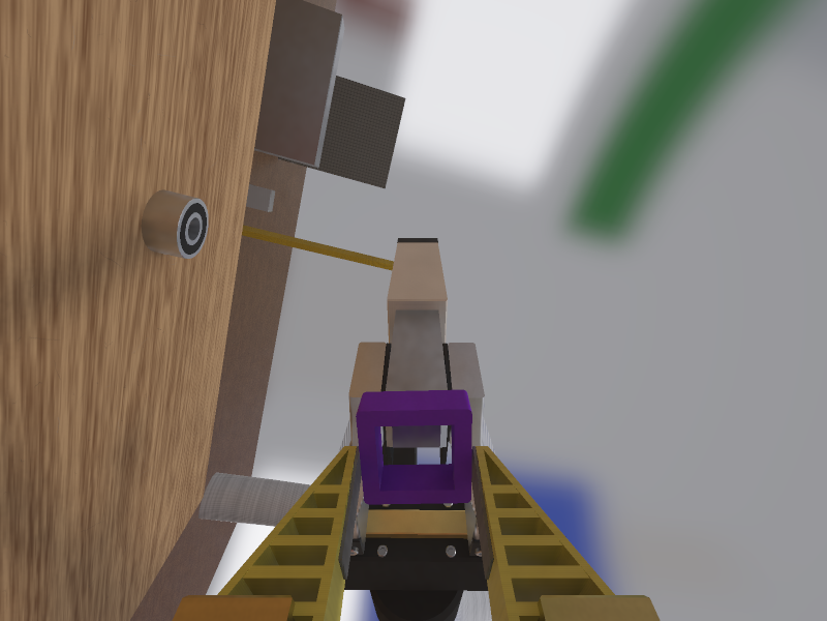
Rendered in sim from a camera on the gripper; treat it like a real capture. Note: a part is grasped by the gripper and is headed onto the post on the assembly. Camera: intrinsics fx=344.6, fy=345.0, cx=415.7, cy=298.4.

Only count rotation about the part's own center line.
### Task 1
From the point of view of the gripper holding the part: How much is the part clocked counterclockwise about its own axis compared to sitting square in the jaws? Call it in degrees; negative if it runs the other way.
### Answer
2
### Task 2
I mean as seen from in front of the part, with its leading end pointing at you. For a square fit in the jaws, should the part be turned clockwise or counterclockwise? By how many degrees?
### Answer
counterclockwise, 2 degrees
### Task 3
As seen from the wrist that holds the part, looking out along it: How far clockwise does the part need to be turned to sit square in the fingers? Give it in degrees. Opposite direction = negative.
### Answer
2
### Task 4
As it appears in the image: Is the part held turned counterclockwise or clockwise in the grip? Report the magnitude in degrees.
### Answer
counterclockwise, 2 degrees
